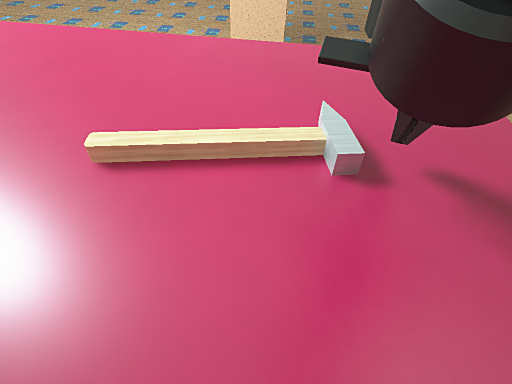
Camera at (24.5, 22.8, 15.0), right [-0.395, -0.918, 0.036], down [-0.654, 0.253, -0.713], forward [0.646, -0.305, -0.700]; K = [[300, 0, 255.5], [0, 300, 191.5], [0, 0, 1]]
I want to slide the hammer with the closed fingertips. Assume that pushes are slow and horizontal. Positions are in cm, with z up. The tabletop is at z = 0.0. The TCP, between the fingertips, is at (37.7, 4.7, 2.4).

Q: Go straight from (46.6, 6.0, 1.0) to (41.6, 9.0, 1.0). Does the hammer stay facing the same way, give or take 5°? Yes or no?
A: Yes
